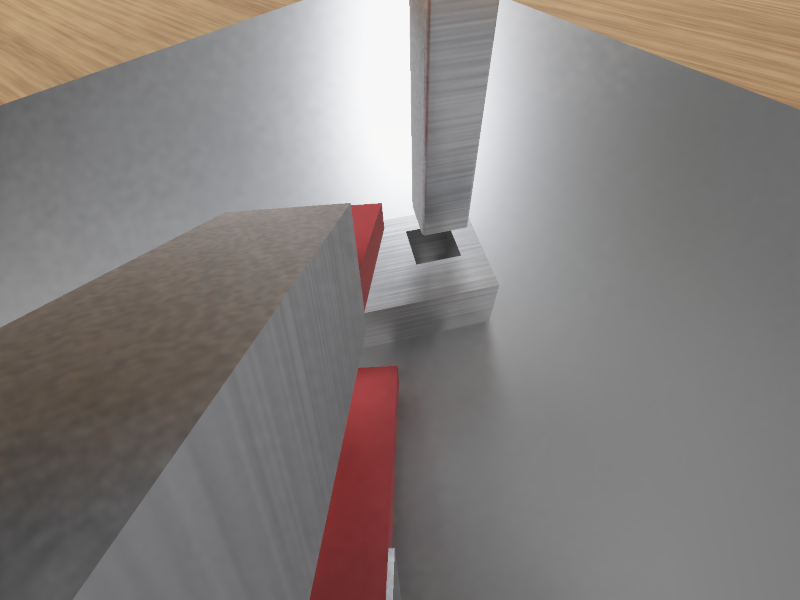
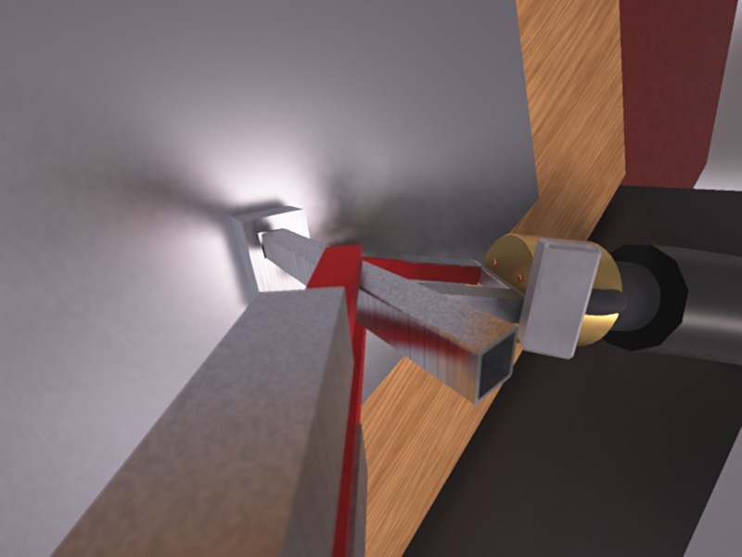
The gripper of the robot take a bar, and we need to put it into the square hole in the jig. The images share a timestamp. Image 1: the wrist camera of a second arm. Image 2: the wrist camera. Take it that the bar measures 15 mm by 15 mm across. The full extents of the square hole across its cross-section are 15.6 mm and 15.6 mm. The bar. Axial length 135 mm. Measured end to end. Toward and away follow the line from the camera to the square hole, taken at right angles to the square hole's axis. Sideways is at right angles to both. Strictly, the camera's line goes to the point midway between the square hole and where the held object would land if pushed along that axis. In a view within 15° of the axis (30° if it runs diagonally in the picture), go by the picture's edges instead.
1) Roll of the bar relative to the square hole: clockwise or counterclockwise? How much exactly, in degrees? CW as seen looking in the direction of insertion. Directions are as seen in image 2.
0°
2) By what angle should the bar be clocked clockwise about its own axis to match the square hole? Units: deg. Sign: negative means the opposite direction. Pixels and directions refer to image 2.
0
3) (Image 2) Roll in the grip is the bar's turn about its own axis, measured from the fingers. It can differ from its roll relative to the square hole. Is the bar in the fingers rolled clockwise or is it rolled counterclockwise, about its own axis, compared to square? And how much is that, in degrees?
0°
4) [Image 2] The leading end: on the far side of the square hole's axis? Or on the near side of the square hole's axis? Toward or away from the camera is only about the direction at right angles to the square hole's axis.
near side
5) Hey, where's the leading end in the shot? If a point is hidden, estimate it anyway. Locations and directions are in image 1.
(439, 215)
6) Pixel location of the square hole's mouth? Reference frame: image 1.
(432, 243)
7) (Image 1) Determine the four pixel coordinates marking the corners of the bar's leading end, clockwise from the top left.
(411, 203), (454, 196), (468, 227), (422, 235)
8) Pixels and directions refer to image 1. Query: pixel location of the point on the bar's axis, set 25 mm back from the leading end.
(443, 148)
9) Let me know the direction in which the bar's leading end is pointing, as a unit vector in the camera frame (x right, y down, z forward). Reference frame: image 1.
[0.04, 0.56, 0.83]
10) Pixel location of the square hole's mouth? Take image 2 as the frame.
(274, 243)
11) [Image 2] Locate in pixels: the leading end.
(277, 243)
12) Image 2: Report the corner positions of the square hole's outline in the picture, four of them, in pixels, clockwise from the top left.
(258, 233), (284, 227), (289, 252), (264, 259)
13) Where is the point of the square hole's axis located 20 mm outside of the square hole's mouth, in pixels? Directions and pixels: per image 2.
(287, 250)
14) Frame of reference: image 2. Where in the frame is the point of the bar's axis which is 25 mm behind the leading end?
(295, 254)
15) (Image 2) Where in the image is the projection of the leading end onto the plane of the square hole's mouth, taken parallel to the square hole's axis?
(270, 240)
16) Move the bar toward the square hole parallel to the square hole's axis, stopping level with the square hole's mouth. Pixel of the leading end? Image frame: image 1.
(437, 238)
